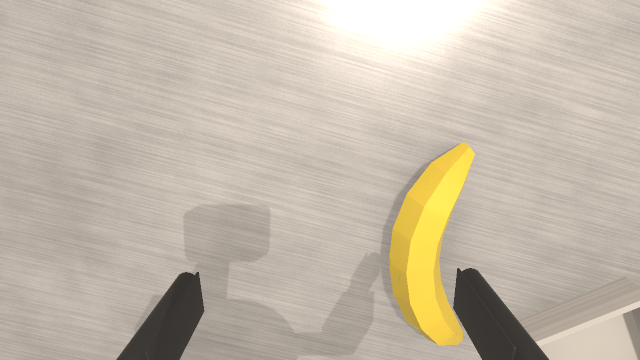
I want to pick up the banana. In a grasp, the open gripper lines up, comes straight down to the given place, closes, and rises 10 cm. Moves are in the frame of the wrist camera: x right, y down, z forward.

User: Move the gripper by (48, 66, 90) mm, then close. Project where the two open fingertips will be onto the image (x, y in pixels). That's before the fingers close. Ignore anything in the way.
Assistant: (333, 351) and (475, 349)

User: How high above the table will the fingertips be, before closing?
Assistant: 10 mm

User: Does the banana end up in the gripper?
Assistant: No.
